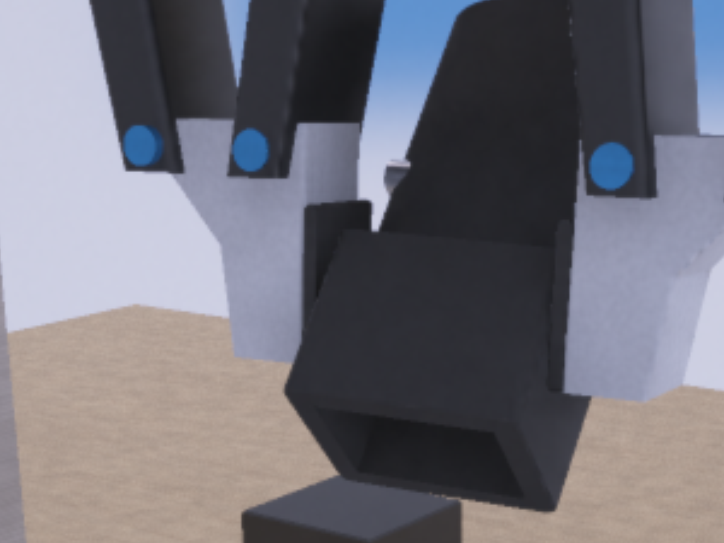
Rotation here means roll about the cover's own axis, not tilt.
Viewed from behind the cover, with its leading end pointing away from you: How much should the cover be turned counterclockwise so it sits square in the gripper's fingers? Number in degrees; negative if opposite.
-2.4
